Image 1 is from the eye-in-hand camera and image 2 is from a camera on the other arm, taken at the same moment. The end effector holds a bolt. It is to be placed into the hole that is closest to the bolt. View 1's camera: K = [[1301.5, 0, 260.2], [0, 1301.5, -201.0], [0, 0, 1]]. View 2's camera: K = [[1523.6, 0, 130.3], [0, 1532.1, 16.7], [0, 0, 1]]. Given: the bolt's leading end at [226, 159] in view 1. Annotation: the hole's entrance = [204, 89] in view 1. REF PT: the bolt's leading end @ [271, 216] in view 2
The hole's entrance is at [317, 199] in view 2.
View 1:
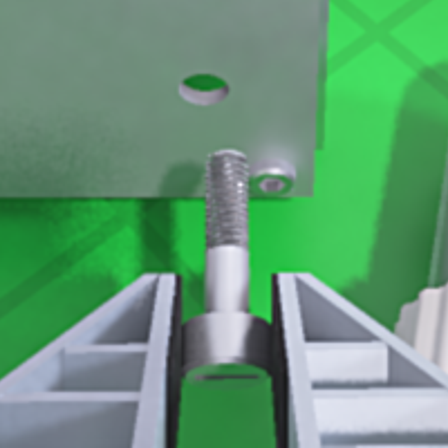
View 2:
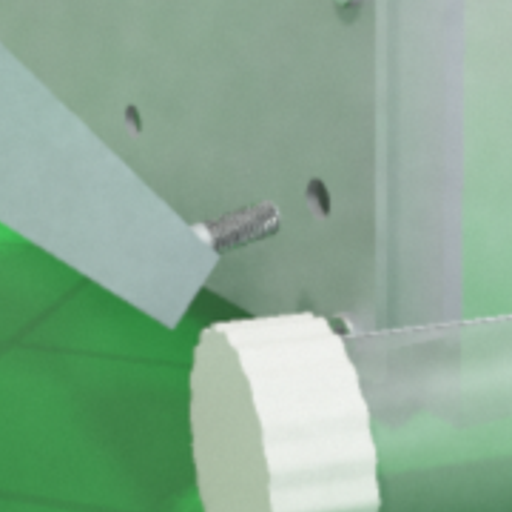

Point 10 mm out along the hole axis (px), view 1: [200, 160]
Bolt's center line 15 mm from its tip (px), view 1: [226, 290]
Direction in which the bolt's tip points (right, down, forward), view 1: [-0.02, -0.75, 0.66]
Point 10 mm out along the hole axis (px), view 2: [258, 210]
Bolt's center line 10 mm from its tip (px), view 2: [210, 238]
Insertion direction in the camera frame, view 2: [0.89, -0.10, 0.45]
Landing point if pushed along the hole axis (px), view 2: [330, 205]
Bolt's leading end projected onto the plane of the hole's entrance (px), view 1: [228, 90]
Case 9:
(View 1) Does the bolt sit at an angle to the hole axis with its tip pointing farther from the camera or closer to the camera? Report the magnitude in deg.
8° closer
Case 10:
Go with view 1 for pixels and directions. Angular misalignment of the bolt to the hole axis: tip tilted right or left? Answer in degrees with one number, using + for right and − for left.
-2
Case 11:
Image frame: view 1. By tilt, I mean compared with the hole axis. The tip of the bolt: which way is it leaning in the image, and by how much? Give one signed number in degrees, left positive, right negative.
2°
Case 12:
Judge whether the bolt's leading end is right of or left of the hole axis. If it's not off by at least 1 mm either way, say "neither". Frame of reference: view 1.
Right
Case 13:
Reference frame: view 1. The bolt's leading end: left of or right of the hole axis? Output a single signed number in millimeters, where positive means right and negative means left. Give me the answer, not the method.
+3.0
